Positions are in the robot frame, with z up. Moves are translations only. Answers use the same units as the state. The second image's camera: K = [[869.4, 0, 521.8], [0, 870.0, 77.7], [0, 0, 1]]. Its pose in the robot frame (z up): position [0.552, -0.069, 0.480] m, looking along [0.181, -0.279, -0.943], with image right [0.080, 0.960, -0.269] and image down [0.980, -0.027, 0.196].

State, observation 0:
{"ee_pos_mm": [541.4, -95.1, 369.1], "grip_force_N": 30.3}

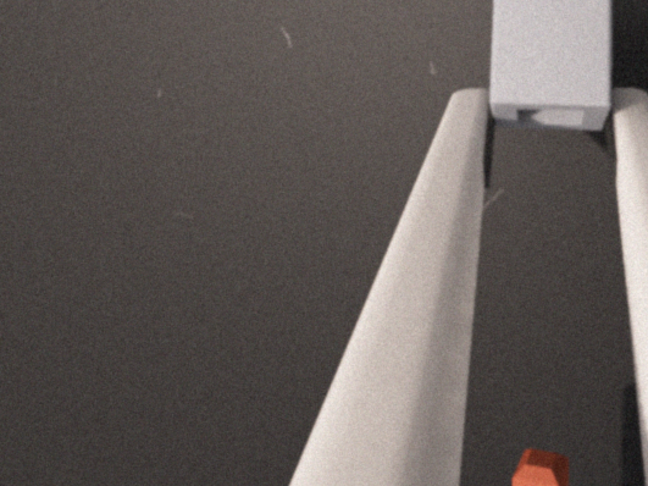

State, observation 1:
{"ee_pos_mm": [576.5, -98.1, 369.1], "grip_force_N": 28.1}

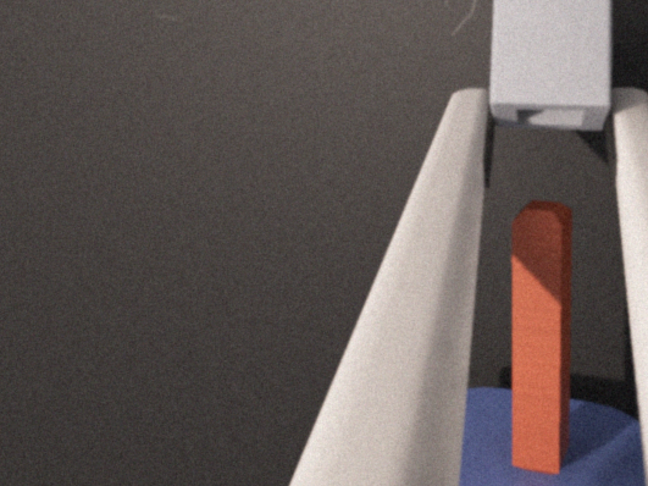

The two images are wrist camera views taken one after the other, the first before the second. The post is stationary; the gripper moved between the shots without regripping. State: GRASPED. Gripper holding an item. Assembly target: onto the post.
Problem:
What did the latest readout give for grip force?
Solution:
28.1 N

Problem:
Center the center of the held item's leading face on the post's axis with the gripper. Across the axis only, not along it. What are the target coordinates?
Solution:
[576.5, -98.0, 372.6]

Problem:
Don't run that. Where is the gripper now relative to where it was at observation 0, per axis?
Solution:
[35.1, -3.0, 0.0]
